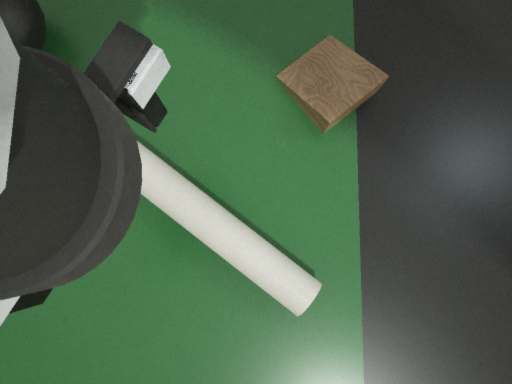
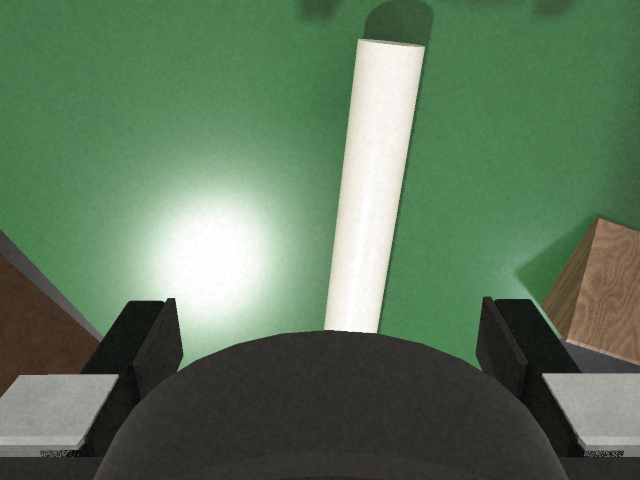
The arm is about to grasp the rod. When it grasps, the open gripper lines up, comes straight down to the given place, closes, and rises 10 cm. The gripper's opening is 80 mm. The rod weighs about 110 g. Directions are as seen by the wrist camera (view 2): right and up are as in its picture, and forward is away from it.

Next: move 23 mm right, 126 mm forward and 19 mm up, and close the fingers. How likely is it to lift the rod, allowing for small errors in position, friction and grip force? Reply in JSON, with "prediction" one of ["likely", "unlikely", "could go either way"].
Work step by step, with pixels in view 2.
Open fingertips: (291, 248) and (448, 247)
Their height above the table: 12 mm
Way in: clear.
The fingers overlap it by 16 mm from their tips.
Width at the pads: 30 mm
Once gripped, the pads press on it head-on.
Weight: about 110 g
Center of mass: (362, 247), 1 mm horizontally from the middle of where it's gripped
The pads can hold that.
Answer: {"prediction": "likely"}
